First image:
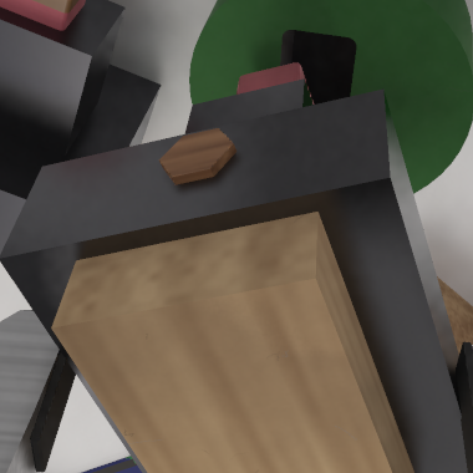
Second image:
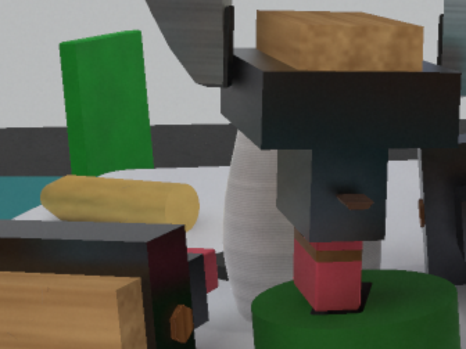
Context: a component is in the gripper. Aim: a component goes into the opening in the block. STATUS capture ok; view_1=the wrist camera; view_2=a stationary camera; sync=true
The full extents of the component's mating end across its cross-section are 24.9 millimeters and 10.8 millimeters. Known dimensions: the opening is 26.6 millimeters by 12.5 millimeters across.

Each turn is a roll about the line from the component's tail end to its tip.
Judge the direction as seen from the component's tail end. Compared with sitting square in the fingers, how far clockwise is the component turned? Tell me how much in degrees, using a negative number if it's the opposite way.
-21.0
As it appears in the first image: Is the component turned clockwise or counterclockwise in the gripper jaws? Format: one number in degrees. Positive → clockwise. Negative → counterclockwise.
-21.0
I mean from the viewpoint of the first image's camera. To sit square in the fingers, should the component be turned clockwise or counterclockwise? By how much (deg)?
21.0° clockwise
